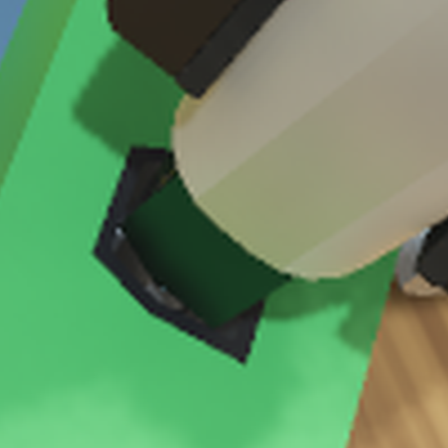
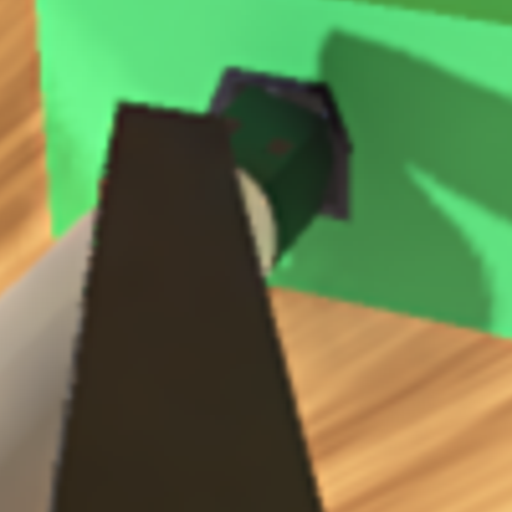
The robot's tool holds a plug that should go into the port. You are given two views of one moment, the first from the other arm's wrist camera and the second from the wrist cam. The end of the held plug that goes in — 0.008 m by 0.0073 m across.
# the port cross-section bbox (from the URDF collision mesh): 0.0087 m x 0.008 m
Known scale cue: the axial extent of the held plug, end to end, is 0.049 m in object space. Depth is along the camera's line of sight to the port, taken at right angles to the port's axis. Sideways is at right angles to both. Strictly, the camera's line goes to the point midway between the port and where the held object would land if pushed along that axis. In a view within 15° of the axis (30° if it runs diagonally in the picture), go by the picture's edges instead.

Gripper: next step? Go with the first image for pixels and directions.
Turn the plug 14° anticlockwise, as seen from its rear end. Then guide it straight in.
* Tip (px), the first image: (193, 234)
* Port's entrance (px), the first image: (191, 239)
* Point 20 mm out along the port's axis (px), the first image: (334, 119)
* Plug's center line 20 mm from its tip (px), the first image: (343, 122)
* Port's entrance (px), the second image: (277, 142)
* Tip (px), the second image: (279, 144)
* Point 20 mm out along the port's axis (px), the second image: (143, 286)
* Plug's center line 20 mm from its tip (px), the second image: (140, 292)
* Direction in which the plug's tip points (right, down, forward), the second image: [0.45, -0.46, 0.76]
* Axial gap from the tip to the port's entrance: 0.3 mm
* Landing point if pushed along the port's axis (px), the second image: (280, 142)
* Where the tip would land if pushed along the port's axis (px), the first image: (191, 235)
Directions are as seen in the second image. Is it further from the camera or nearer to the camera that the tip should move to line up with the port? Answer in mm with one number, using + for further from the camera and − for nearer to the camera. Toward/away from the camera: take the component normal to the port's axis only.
+0.2
